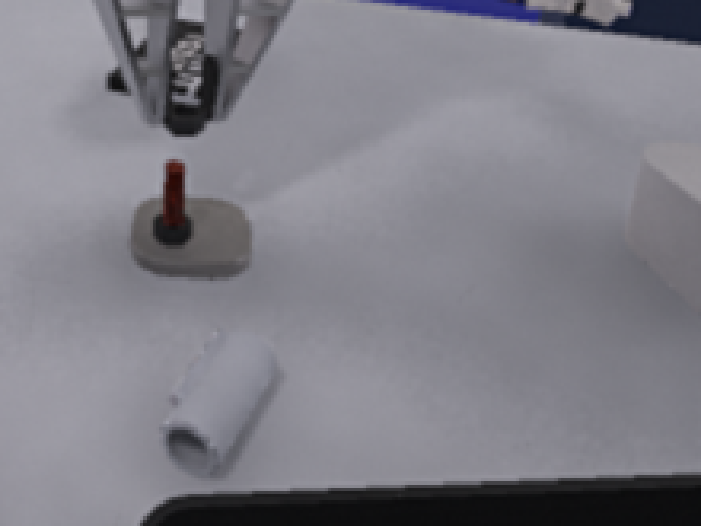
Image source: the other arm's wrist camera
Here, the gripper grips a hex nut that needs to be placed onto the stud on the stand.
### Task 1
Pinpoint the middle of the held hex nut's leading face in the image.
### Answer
(184, 128)

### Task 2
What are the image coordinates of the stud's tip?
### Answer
(174, 165)

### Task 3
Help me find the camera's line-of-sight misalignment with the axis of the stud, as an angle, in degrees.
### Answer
60 degrees

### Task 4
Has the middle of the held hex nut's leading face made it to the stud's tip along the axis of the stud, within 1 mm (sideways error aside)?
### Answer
No

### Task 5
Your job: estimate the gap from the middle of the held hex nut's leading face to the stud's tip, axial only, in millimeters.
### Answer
9.5 mm

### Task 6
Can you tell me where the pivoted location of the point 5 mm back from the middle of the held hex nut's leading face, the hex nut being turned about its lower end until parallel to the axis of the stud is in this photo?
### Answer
(184, 111)

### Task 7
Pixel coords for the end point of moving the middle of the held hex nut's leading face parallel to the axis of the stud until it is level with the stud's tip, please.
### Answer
(182, 160)

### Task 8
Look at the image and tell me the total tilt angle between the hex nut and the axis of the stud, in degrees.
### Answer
0 degrees
